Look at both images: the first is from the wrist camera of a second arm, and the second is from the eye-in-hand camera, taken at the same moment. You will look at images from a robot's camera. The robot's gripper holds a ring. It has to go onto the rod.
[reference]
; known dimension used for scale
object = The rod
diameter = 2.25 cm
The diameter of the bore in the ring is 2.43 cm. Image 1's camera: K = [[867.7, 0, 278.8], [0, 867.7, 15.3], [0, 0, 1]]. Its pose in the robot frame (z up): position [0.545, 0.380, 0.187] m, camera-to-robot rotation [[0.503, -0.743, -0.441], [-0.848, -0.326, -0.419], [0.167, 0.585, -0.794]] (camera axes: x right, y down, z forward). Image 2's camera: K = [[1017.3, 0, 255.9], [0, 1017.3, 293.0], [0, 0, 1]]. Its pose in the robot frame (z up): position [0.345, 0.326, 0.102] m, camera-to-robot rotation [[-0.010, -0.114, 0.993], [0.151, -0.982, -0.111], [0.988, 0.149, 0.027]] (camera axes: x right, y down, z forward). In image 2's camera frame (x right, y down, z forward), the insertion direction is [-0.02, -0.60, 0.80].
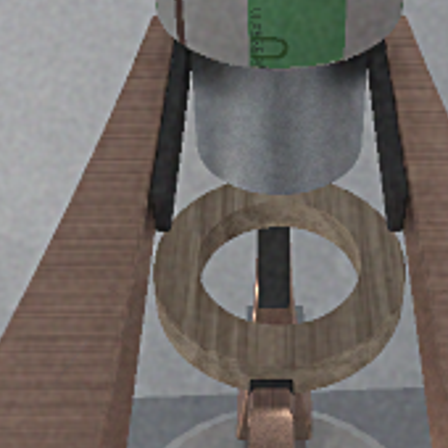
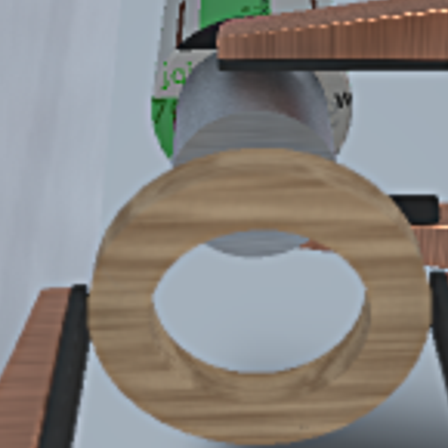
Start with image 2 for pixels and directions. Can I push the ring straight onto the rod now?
Yes. It's lined up and straight, so slide it straight on.
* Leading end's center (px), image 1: [279, 258]
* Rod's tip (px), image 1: [279, 137]
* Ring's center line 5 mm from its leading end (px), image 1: [279, 281]
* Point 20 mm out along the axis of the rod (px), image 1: [279, 243]
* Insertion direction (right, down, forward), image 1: [0.00, -0.85, -0.52]
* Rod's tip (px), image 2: [254, 188]
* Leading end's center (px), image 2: [258, 292]
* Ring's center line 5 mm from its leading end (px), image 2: [260, 319]
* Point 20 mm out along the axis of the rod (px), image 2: [258, 276]
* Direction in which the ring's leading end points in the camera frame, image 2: [-0.02, -0.60, 0.80]
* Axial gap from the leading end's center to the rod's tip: 23 mm
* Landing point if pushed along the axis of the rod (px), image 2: [254, 188]
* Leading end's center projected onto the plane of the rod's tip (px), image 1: [279, 137]
